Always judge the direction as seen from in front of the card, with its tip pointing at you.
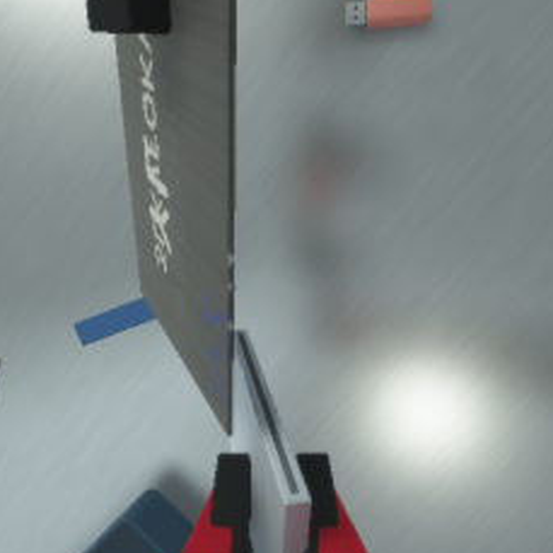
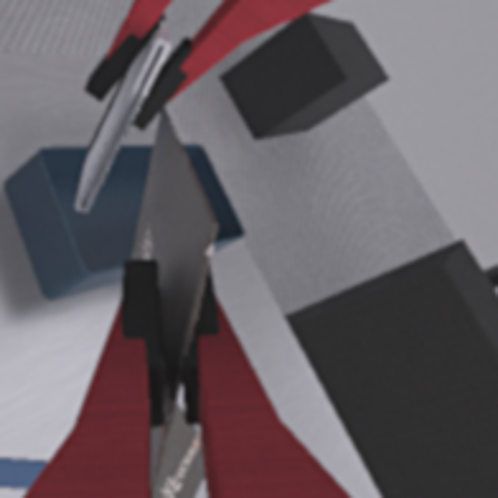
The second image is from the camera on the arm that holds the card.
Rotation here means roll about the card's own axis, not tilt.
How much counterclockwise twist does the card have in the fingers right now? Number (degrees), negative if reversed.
13

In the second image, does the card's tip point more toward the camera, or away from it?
Away
